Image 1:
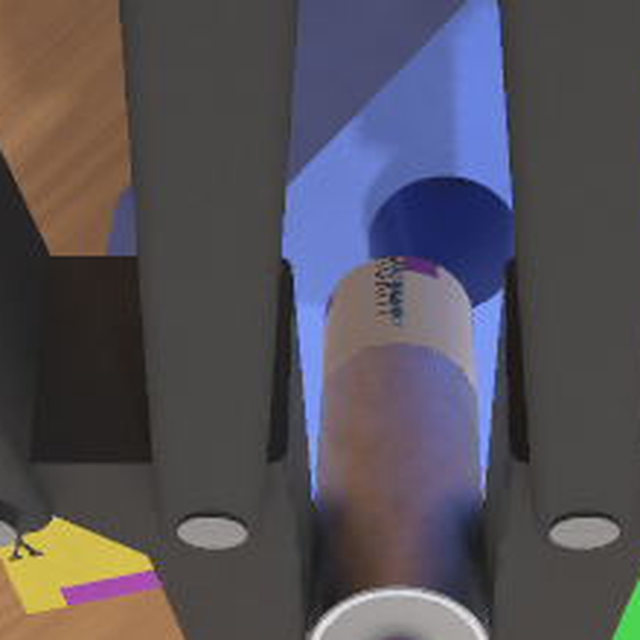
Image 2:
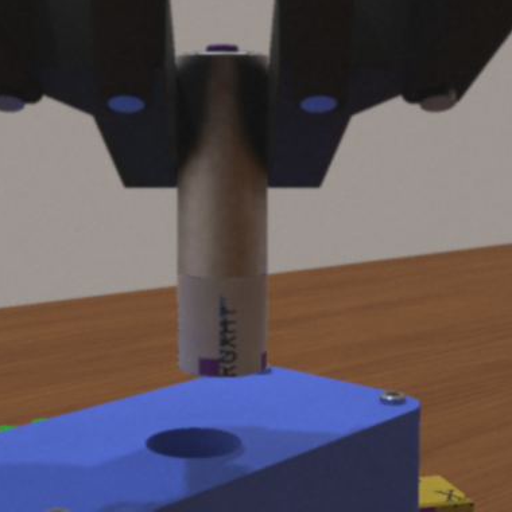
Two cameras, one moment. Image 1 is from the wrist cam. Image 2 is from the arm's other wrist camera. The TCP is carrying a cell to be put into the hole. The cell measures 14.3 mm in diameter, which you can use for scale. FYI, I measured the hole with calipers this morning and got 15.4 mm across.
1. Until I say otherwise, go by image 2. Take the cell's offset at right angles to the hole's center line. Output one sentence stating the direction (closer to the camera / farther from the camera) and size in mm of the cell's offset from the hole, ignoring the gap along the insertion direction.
The cell is 1 mm farther from the camera.

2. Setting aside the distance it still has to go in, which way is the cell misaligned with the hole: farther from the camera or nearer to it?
Farther

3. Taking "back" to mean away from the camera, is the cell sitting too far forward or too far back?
too far back

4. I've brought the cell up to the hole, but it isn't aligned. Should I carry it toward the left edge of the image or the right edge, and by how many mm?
The left edge, 5 mm

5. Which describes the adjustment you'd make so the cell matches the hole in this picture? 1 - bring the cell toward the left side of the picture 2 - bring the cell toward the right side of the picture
1

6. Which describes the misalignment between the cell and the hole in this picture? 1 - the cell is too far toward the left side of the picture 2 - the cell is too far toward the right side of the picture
2
